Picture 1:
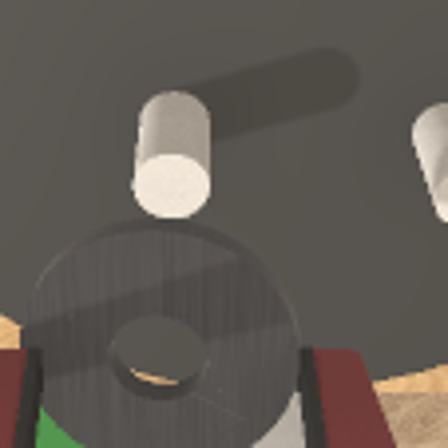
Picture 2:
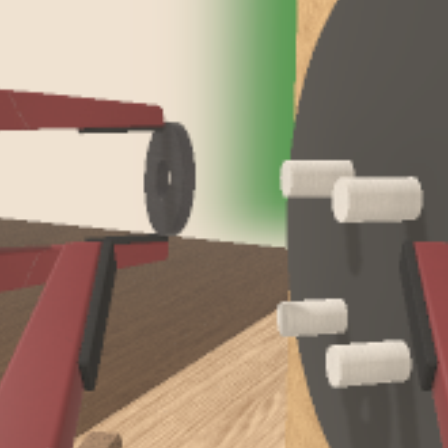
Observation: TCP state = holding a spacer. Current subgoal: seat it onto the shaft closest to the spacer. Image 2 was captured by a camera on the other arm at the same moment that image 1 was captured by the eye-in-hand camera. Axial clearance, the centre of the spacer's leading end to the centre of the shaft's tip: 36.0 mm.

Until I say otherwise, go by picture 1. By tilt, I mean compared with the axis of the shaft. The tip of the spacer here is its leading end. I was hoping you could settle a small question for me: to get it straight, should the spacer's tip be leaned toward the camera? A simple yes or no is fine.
Yes
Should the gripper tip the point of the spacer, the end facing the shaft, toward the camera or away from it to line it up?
Toward the camera
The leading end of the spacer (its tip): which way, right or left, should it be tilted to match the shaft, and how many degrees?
Left, 5°
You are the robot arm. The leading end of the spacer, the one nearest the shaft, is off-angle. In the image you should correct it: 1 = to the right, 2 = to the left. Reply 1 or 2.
2
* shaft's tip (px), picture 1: (171, 186)
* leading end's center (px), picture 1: (161, 342)
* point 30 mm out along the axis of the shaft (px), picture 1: (165, 306)
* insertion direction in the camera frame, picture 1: [0.03, -0.70, 0.72]
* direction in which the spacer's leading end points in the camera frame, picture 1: [0.11, -0.57, 0.82]
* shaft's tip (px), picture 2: (285, 179)
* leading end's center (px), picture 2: (174, 179)
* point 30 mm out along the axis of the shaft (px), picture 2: (194, 180)
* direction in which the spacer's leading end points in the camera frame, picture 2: [0.90, -0.02, 0.44]
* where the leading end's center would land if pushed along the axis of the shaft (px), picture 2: (284, 177)
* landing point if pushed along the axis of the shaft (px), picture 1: (169, 192)
